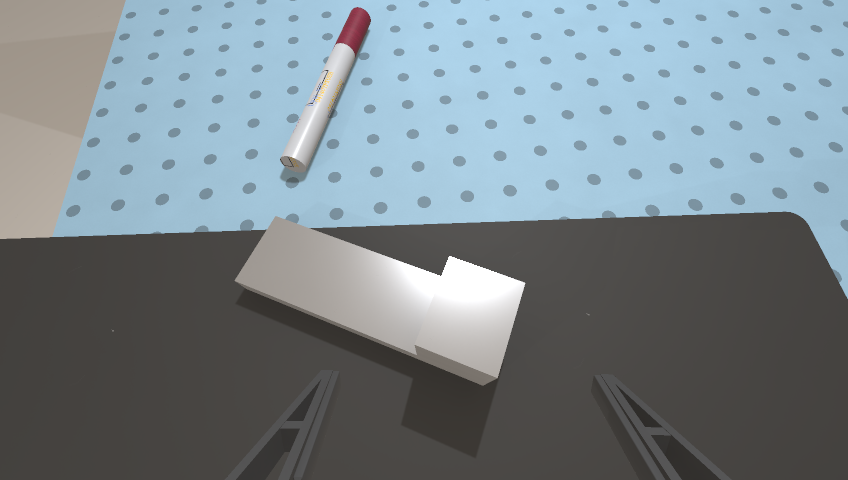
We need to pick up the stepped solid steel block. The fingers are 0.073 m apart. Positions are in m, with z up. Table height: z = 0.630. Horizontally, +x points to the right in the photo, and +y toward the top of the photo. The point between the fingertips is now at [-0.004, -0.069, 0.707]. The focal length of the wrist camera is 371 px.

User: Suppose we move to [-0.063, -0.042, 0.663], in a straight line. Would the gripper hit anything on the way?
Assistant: Yes
